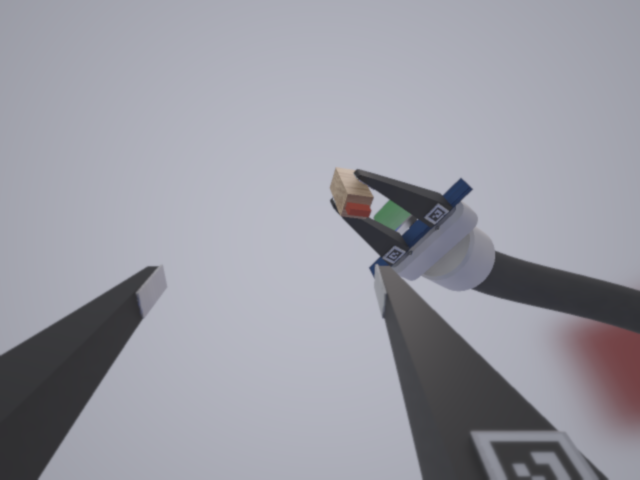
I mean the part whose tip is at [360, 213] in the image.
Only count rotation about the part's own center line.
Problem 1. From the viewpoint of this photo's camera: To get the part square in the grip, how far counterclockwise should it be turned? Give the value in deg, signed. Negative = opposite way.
-24
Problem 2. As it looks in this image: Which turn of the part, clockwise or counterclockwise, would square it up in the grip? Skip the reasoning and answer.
Clockwise
